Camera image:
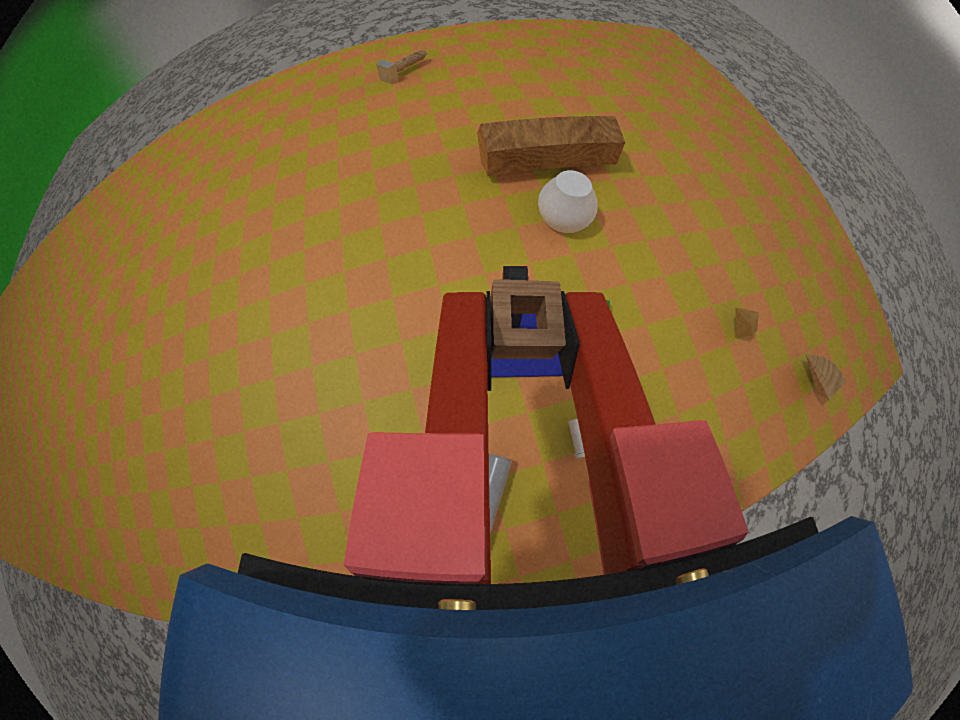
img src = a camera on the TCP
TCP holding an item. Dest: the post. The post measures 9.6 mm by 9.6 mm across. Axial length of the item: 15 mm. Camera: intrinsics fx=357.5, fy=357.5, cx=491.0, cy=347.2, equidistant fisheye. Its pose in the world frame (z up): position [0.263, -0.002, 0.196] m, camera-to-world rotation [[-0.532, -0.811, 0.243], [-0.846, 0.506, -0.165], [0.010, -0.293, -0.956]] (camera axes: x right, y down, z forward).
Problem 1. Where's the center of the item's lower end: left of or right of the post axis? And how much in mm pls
right, 5.4 mm
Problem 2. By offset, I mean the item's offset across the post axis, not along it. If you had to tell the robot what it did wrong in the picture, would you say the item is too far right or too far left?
I'd say it's too far right.
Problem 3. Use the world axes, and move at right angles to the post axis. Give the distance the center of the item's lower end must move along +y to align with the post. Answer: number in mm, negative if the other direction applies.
-12.5
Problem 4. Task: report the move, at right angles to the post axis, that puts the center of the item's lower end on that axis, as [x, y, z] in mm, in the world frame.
[21.0, -12.5, 0.0]
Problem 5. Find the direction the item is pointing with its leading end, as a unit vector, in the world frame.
[0.04, 0.06, -1.00]
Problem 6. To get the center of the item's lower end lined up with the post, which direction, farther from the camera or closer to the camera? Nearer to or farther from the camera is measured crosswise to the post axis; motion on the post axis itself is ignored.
farther
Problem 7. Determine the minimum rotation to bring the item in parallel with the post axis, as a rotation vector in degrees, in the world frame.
[-3, 2, 0]
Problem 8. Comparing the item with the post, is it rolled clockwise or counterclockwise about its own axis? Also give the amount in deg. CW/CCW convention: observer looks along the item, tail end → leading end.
0 degrees
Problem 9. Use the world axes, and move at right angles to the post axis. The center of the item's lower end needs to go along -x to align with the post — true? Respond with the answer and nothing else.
no
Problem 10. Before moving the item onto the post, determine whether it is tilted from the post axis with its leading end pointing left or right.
left
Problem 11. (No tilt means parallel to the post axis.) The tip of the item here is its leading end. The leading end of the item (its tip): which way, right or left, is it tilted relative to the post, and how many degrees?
Left, 4°
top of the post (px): (516, 274)
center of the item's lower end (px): (521, 328)
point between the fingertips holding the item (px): (523, 314)
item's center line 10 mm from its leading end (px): (526, 317)
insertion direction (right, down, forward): [-0.01, 0.29, 0.96]
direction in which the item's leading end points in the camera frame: [-0.08, 0.29, 0.95]
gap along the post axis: 6.2 mm
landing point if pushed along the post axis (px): (519, 334)
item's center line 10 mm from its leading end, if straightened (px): (524, 317)
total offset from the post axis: 24.4 mm
